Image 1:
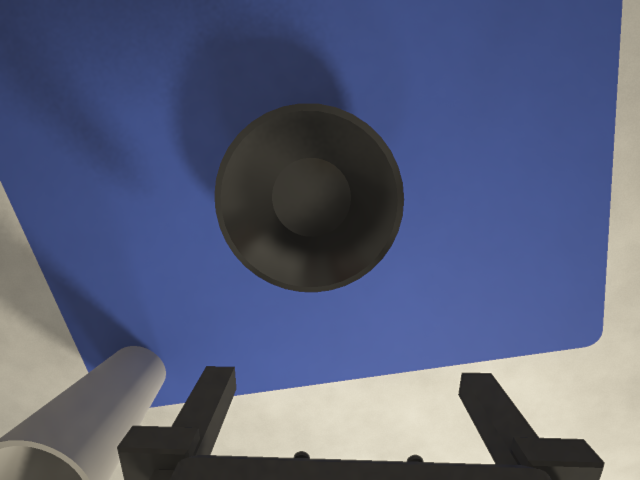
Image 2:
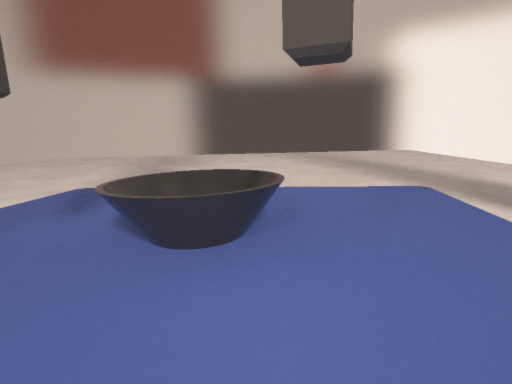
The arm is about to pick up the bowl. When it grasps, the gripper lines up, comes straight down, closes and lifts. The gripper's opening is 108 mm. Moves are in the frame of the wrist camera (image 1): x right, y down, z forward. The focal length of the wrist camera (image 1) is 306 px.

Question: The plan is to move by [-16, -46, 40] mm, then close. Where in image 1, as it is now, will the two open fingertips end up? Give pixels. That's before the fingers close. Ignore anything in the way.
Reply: [229, 272] and [403, 275]

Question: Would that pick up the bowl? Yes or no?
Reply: No
